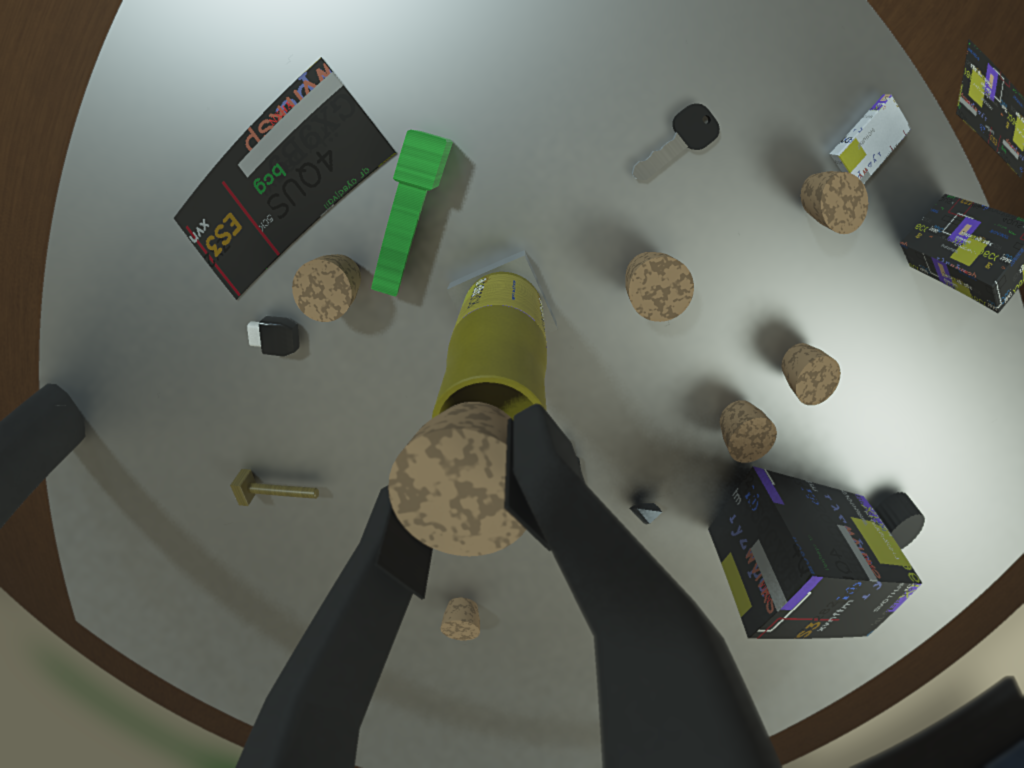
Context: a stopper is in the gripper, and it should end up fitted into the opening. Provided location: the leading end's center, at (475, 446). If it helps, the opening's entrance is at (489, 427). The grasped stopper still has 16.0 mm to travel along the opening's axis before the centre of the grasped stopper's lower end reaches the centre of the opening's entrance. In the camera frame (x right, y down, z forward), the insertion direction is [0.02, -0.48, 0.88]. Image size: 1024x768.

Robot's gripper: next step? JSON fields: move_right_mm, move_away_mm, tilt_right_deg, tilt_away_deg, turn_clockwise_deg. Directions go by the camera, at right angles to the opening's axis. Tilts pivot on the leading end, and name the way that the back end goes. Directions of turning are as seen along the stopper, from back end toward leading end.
{"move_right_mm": 2.8, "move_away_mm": 5.0, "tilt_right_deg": 3, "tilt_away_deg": 11, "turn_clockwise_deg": 0}
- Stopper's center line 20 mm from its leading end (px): (463, 488)
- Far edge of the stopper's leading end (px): (470, 486)
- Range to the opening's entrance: 12.9 cm
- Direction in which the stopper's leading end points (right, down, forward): [0.05, -0.31, 0.95]
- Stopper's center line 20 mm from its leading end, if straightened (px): (467, 503)
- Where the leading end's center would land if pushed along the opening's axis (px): (480, 410)
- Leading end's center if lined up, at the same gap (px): (485, 464)
